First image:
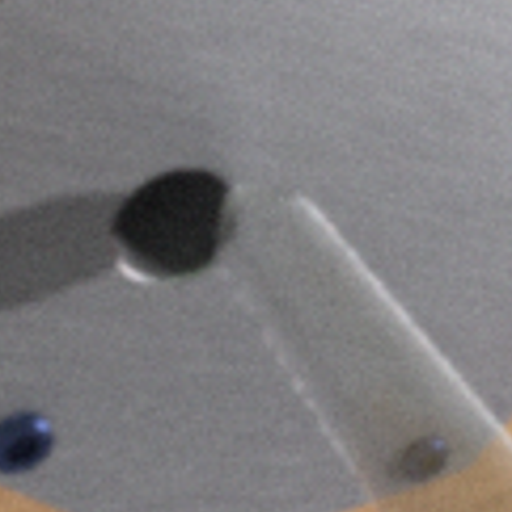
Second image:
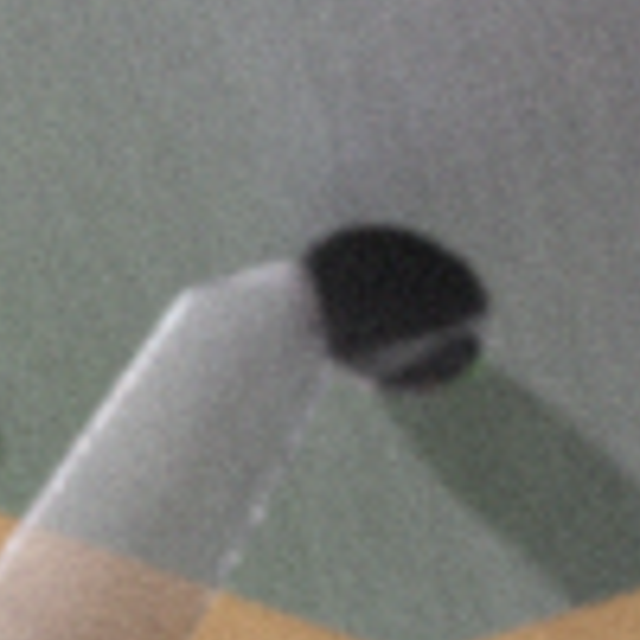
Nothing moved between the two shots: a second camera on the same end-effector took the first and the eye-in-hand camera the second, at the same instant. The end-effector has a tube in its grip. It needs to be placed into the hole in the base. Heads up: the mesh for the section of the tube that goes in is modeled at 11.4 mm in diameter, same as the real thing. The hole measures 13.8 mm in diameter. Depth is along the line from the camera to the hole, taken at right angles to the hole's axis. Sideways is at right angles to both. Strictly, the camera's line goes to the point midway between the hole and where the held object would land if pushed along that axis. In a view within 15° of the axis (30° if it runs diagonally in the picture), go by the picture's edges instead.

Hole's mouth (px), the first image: (177, 226)
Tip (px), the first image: (237, 196)
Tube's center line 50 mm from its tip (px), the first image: (441, 469)
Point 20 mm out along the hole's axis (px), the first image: (235, 318)
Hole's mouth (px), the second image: (390, 311)
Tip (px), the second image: (292, 277)
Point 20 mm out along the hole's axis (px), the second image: (307, 469)
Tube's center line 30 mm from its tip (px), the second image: (141, 522)
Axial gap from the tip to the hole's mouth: 1.8 mm
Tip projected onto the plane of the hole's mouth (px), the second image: (299, 266)
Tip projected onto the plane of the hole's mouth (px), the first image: (232, 190)

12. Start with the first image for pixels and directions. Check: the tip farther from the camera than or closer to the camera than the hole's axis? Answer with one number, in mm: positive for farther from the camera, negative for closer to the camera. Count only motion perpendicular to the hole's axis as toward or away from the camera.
-0.1

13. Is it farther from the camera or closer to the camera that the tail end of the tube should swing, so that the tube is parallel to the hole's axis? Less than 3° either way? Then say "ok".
ok

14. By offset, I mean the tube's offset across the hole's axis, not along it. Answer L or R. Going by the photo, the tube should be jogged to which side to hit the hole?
L
